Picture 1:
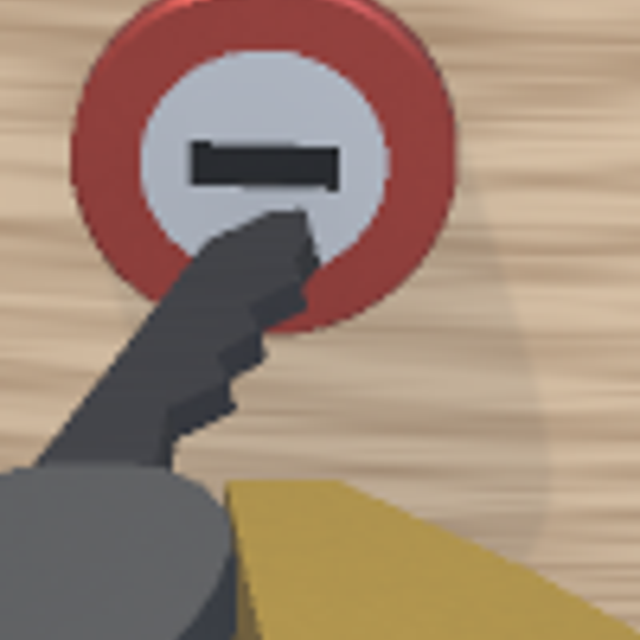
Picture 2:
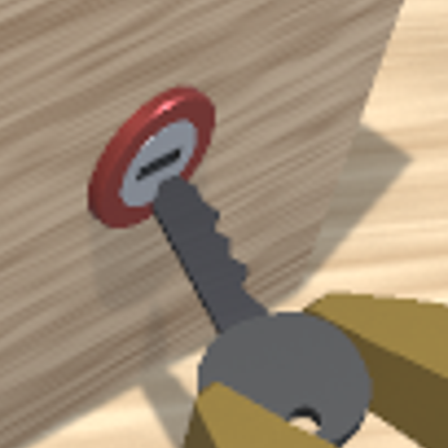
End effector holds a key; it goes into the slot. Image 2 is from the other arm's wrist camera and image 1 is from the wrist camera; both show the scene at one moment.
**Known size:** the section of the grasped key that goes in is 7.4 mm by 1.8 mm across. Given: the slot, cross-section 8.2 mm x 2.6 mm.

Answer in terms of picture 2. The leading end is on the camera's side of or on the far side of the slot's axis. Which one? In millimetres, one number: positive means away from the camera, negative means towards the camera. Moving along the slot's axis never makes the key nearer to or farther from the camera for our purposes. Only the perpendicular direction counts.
3.2

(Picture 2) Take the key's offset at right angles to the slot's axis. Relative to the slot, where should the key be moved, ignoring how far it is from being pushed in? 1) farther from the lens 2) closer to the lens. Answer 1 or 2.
2

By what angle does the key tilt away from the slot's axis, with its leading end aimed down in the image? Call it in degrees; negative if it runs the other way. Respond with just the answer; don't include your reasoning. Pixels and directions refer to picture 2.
-19

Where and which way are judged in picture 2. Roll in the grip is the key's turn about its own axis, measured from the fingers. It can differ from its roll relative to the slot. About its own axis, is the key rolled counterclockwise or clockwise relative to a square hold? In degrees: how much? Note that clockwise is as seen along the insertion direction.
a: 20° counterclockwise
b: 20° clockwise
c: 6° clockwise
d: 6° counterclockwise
a

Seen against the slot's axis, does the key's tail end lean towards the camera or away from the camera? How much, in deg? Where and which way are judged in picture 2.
Towards, 8°

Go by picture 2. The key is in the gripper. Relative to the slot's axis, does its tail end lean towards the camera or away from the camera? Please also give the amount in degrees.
Towards, 8°

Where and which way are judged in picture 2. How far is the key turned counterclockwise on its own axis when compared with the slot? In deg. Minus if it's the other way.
17

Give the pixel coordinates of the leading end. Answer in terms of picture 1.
(290, 224)

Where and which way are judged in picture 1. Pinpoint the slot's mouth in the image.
(263, 166)

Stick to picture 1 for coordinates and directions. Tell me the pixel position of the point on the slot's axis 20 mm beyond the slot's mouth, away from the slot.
(251, 329)

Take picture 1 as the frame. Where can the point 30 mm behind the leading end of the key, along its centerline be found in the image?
(52, 553)

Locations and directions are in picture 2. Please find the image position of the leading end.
(169, 181)

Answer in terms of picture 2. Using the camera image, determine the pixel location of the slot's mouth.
(158, 164)

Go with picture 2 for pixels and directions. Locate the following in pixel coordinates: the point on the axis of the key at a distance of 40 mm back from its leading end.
(300, 420)

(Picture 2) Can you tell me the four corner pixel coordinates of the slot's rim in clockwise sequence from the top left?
(138, 168), (182, 145), (178, 160), (134, 183)

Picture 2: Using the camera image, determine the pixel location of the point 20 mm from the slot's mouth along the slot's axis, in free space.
(269, 249)

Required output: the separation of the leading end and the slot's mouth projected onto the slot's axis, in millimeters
1.2 mm

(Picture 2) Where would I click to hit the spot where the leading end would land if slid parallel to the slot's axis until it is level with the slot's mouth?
(162, 176)

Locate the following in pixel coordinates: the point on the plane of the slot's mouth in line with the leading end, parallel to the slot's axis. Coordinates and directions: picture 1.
(291, 215)
